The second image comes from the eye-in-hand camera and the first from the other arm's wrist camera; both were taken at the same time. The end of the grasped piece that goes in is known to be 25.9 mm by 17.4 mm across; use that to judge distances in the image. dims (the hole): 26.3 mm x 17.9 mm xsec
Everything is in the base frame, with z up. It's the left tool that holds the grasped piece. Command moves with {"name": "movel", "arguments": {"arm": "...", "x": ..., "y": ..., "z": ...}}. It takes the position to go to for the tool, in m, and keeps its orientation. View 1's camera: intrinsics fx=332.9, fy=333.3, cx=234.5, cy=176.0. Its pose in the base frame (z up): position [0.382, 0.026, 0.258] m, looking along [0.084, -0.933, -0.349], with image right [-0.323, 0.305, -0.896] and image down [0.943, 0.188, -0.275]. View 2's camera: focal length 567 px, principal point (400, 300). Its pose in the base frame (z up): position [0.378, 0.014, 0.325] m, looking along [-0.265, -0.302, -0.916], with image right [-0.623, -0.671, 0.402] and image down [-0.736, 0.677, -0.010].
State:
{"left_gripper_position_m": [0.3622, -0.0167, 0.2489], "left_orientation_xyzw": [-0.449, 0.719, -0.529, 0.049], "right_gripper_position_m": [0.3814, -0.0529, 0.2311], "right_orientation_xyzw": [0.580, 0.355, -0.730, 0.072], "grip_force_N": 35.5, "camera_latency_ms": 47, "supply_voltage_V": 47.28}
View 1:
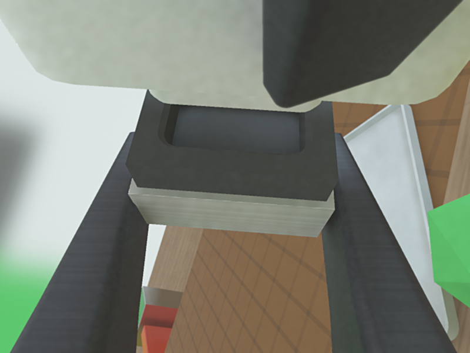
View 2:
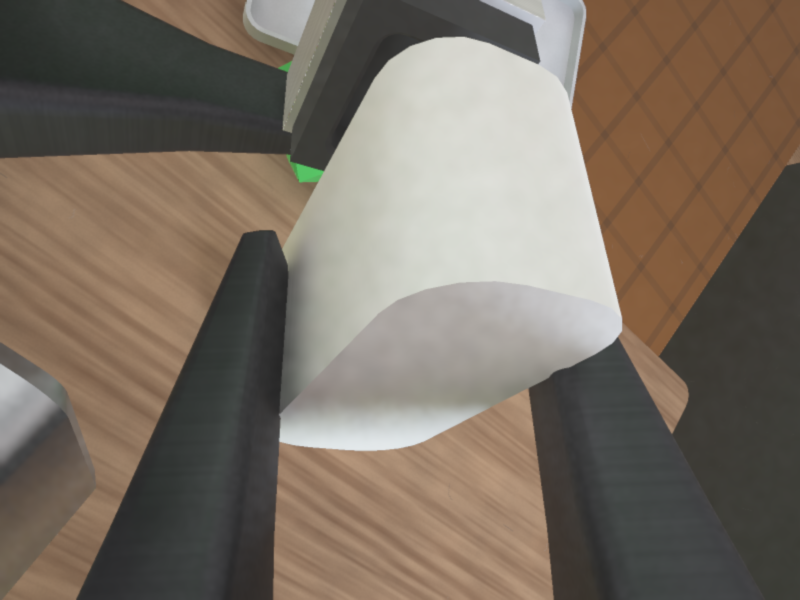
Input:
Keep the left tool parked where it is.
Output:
{"name": "movel", "arguments": {"arm": "left", "x": 0.3622, "y": -0.0167, "z": 0.2489}}
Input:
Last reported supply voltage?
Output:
47.28 V
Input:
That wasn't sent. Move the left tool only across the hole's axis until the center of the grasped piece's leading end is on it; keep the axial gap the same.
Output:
{"name": "movel", "arguments": {"arm": "left", "x": 0.3612, "y": -0.0175, "z": 0.2490}}
